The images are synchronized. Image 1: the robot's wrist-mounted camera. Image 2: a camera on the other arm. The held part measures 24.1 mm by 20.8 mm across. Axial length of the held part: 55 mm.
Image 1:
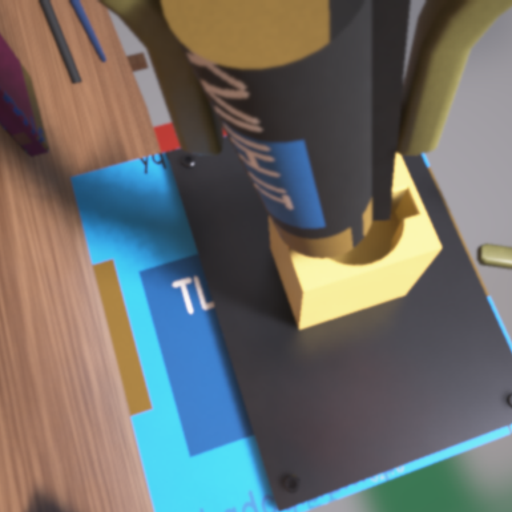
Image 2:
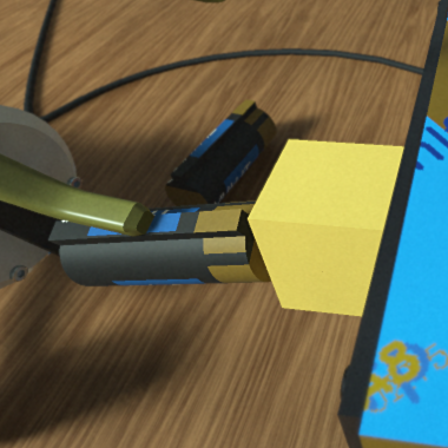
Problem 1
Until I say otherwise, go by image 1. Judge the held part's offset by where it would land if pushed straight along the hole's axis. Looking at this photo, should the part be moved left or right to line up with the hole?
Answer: It should be moved right.

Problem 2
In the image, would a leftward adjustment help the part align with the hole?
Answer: No

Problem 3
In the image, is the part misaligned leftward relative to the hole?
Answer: Yes

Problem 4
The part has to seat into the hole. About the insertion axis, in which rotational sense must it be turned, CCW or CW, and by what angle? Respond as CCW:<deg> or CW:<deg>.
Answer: CCW:19

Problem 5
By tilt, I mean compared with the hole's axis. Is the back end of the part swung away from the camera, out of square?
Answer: No

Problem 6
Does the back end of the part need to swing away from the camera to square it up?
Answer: Yes

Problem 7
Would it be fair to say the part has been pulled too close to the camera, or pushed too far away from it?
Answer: pulled

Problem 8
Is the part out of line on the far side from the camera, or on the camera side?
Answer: On the camera side, 3.5 mm.

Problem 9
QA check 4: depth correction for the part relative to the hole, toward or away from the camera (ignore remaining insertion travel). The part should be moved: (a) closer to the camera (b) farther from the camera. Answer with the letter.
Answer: b

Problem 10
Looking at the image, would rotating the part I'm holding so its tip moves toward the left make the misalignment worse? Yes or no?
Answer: No
